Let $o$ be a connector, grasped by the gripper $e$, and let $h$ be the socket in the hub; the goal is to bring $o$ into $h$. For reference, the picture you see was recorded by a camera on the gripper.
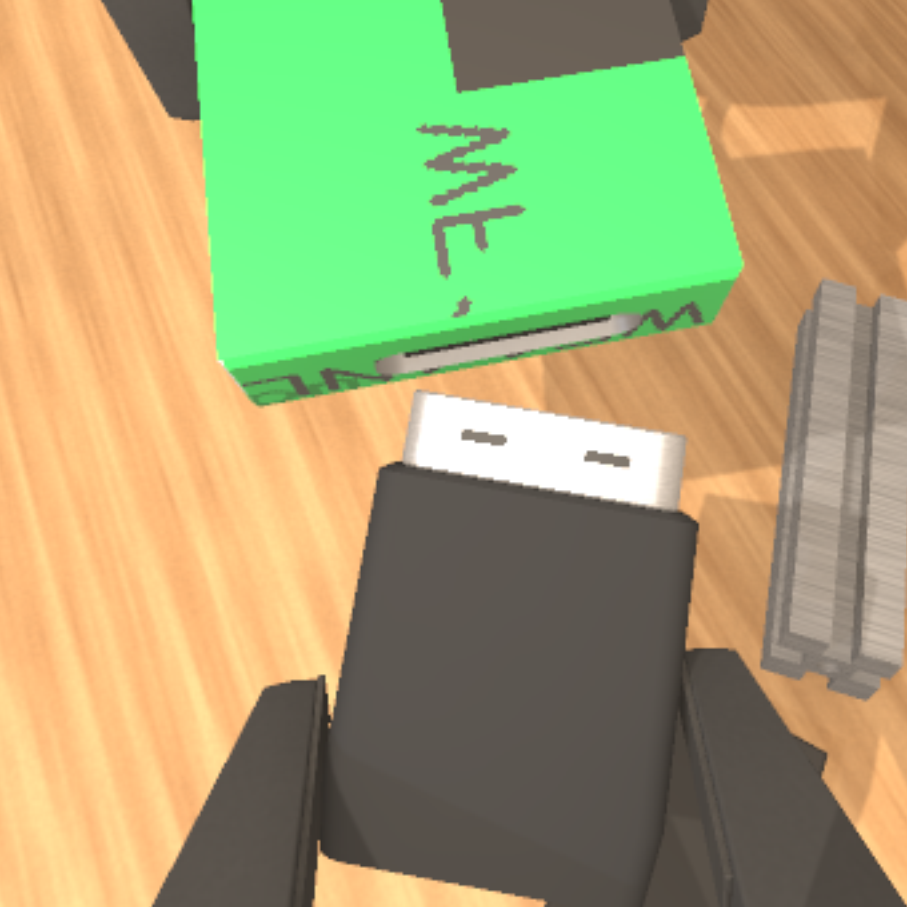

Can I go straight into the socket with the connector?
No. Swing the connector's back end 20° to the right and 10° nearer to the camera, pivoting on its leading end. Shift the connector 2.6 mm to the left and 1.6 mm further from the camera. Then guide it straight in.

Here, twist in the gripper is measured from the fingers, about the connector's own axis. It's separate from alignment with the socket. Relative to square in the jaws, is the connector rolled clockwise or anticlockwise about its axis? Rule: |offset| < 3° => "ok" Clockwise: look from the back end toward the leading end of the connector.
ok

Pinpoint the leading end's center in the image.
(550, 412)

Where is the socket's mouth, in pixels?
(509, 344)

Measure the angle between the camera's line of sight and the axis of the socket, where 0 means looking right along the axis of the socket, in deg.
76

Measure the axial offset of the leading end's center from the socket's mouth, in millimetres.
7.5

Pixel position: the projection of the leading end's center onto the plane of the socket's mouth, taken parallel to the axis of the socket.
(535, 334)

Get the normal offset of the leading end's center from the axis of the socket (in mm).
3.1
